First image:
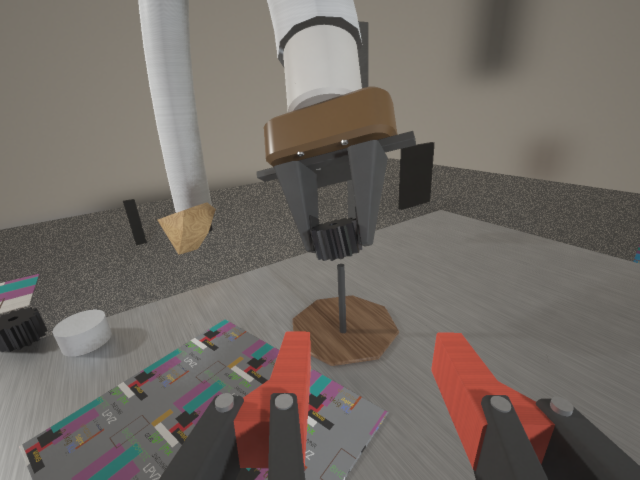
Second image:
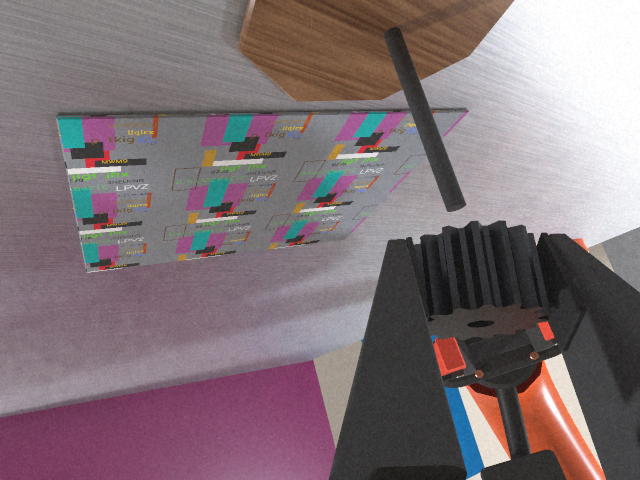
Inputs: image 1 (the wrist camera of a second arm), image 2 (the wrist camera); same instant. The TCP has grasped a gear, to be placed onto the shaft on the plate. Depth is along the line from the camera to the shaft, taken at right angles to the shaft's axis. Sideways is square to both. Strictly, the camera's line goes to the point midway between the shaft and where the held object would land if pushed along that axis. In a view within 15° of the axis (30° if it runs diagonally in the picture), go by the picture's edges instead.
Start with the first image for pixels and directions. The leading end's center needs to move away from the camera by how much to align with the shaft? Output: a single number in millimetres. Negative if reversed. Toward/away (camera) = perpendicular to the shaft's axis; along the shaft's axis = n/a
2.2

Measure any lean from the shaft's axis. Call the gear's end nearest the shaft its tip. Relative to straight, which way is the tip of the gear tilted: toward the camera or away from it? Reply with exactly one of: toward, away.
toward

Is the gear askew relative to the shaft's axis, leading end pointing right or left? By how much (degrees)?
right, 11°

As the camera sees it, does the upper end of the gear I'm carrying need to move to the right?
Yes

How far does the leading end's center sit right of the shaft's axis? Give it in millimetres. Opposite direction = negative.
-0.5
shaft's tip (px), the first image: (340, 265)
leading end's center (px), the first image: (339, 252)
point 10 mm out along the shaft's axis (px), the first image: (340, 253)
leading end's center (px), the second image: (468, 248)
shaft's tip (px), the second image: (456, 207)
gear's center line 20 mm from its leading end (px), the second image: (479, 318)
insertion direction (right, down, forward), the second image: [-0.25, -0.92, 0.30]
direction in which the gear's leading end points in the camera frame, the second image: [-0.03, -0.91, 0.40]
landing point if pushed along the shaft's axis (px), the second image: (454, 210)
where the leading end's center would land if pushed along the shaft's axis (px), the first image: (340, 266)

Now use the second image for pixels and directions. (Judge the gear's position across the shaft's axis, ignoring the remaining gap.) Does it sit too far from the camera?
Yes.

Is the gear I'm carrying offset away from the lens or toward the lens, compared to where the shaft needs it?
It's offset away from the lens.
